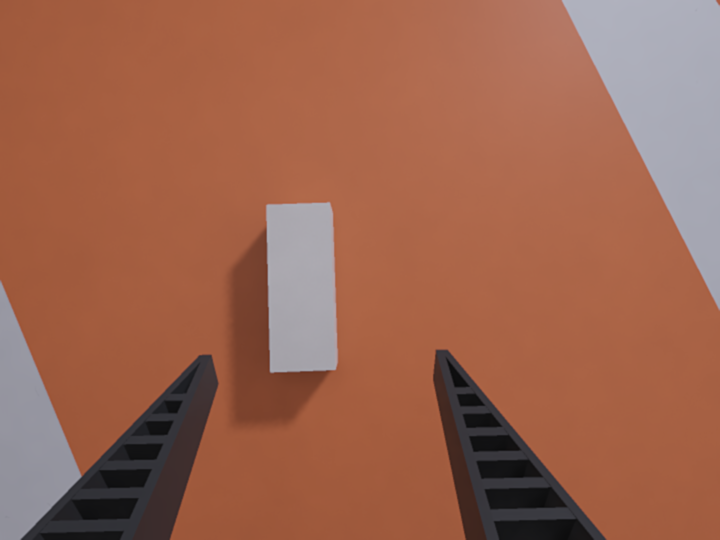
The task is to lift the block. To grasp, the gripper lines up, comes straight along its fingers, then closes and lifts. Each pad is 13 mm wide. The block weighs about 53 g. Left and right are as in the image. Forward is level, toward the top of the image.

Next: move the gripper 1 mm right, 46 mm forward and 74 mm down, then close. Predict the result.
It's held firmly, and lifts cleanly.
